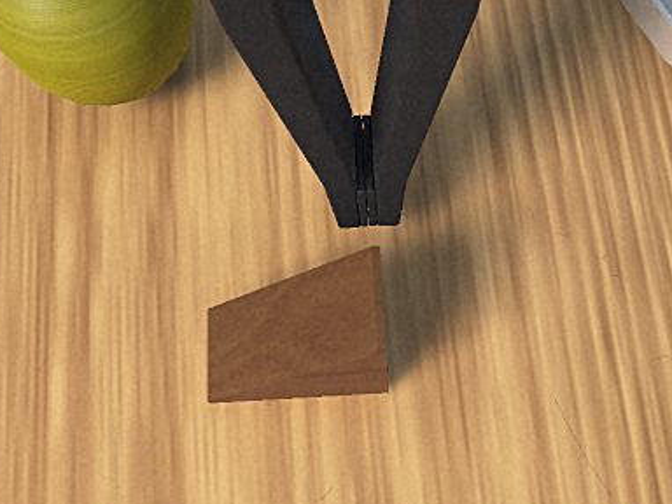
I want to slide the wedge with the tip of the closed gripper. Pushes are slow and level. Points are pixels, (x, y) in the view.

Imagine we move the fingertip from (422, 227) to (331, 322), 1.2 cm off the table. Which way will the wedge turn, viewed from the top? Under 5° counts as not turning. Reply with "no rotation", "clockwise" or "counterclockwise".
clockwise
